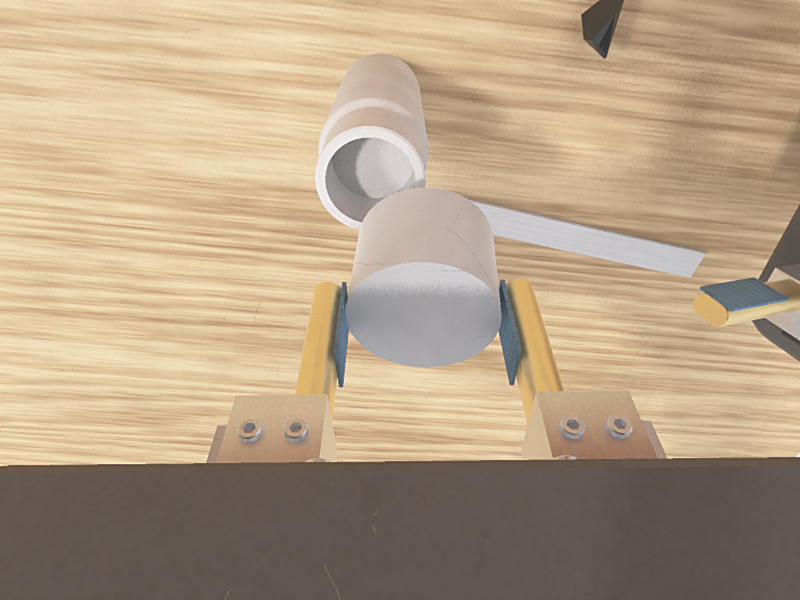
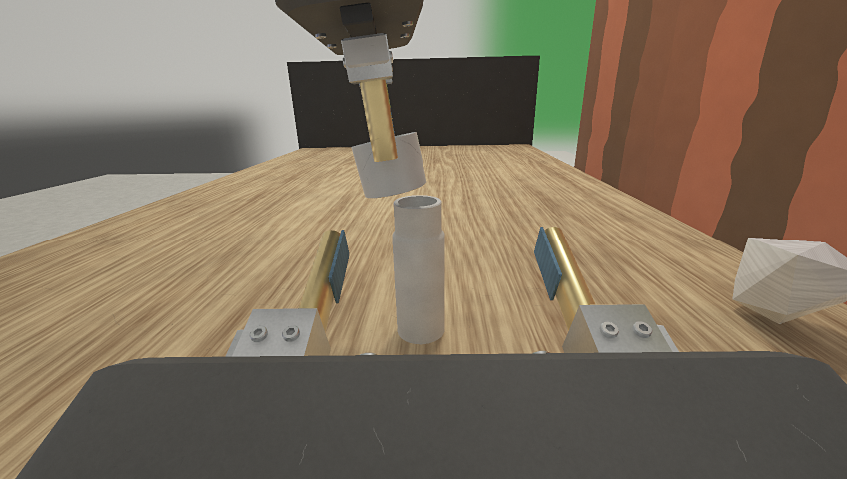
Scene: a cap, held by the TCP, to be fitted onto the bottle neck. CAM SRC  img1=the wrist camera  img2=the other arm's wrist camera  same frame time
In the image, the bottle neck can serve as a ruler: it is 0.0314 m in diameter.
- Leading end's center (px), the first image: (425, 243)
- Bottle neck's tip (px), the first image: (370, 182)
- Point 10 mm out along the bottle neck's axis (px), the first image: (368, 196)
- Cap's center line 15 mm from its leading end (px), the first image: (424, 280)
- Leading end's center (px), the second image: (395, 188)
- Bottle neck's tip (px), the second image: (417, 200)
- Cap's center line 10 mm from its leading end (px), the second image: (391, 172)
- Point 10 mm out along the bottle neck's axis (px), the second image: (417, 185)
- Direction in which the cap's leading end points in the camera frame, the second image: [0.22, 0.93, 0.31]
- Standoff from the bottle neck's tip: 11.9 mm
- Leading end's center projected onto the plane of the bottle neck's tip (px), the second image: (396, 208)
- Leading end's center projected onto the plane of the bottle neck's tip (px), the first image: (423, 224)
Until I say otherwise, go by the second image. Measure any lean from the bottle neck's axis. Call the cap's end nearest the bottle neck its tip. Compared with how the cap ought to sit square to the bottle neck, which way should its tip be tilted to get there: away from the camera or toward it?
Away from the camera
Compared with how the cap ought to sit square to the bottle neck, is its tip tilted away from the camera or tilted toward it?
Toward it
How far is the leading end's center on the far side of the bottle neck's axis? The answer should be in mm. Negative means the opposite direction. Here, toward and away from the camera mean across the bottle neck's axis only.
-15.7
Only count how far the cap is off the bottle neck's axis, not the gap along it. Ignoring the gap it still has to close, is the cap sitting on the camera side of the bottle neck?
Yes
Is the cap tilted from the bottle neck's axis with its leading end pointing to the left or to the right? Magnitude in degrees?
11° right
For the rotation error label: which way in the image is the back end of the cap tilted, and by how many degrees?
Left, 11°
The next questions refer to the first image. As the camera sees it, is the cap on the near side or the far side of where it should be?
the far side
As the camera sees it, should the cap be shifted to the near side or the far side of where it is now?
the near side
